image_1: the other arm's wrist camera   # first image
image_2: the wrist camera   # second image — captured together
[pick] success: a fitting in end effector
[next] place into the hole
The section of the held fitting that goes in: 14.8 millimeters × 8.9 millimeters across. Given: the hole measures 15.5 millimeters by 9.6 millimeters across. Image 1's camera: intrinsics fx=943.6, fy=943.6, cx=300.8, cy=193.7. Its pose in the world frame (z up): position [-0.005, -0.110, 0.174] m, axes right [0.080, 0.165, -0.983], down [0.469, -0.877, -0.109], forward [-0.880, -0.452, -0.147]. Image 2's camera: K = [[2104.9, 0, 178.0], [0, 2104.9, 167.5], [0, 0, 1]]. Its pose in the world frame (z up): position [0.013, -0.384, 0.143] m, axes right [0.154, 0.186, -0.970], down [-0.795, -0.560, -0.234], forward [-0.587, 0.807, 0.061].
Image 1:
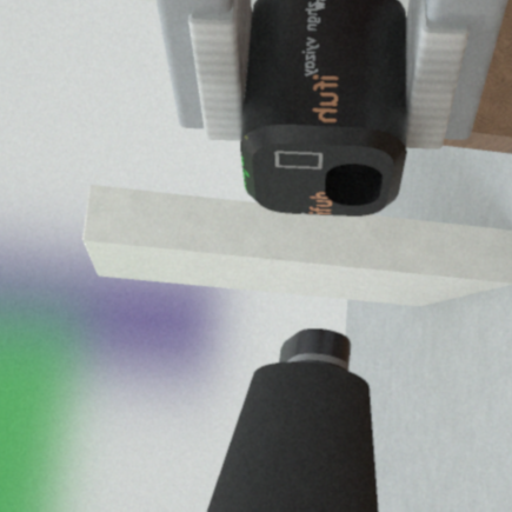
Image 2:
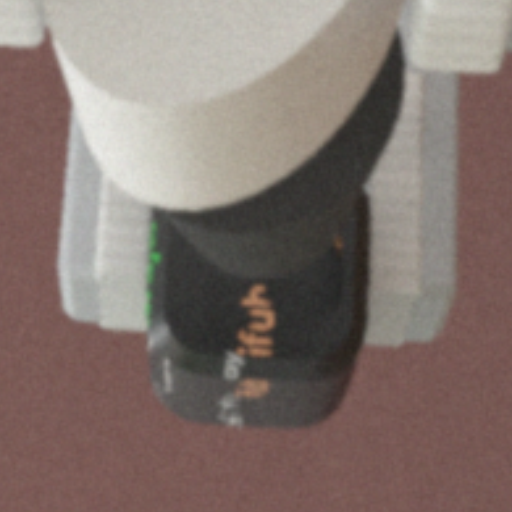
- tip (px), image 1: [316, 343]
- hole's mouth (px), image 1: [353, 185]
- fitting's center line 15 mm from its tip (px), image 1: [303, 436]
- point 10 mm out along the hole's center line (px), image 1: [351, 239]
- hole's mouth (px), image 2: [303, 265]
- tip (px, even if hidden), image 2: [269, 213]
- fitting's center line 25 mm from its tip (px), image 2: [259, 129]
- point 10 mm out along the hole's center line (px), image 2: [308, 241]
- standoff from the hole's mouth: 27.3 mm
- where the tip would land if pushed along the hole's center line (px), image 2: [260, 281]
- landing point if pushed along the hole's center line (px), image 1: [322, 190]
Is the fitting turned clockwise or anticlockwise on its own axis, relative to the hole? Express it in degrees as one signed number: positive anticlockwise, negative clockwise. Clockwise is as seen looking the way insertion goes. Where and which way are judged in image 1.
-23
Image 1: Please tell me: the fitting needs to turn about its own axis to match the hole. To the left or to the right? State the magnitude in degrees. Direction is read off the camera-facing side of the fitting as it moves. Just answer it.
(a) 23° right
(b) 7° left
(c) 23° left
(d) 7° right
c
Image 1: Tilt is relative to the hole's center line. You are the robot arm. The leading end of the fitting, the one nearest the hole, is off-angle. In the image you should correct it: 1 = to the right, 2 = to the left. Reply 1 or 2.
2
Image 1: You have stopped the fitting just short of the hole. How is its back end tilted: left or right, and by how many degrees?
Left, 5°
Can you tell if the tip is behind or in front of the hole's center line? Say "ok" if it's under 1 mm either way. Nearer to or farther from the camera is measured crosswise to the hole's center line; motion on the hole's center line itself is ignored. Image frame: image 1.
behind
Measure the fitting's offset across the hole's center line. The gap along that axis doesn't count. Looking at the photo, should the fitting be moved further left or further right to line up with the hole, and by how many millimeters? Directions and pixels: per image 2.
Further right, 4.9 mm
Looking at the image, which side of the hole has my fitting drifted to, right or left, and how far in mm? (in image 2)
Left, 4.9 mm
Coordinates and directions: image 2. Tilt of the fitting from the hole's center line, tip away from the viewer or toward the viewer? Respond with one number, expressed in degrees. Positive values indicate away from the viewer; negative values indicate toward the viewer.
-1
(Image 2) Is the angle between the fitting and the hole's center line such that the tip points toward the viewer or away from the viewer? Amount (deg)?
toward, 1°
